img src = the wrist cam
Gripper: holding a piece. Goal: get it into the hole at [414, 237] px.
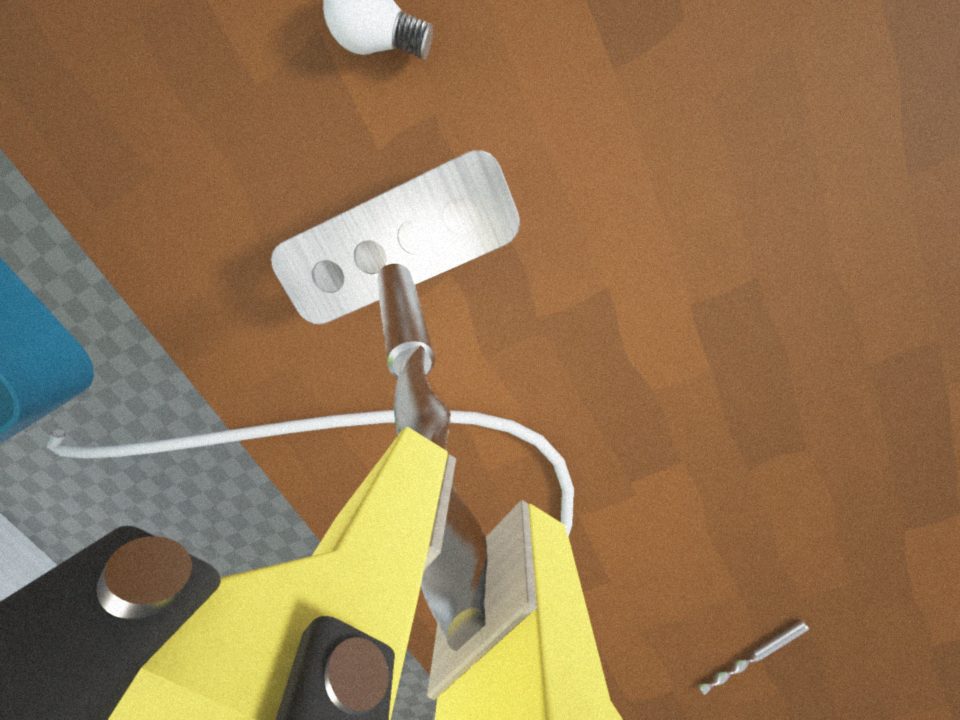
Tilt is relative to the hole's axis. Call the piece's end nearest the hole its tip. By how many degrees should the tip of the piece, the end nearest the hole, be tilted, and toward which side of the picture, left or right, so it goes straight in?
16° to the right
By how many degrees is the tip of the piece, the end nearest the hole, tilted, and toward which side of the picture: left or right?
16° to the left
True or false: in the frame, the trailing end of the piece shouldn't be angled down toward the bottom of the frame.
True
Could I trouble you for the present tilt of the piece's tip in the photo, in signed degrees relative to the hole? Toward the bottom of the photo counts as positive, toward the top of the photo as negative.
-13°
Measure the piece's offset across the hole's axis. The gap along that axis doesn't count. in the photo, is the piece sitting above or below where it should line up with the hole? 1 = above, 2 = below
2
